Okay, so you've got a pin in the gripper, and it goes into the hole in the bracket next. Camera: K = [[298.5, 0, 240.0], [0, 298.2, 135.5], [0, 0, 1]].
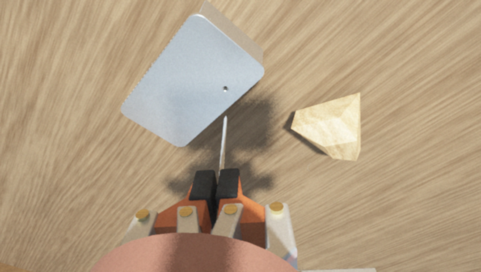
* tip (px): (225,116)
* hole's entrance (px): (225,88)
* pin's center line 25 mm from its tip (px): (223,149)
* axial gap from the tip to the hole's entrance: 25.9 mm
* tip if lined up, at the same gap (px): (219,116)
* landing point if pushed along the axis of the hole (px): (230,88)
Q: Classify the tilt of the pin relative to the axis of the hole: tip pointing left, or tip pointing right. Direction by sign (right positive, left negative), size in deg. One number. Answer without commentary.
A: -3
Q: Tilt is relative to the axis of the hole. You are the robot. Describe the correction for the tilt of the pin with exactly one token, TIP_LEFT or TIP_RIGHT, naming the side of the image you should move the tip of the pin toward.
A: TIP_RIGHT
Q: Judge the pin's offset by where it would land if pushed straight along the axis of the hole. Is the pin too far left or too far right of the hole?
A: right
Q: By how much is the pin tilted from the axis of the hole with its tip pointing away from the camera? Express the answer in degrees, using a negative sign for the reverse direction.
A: 1
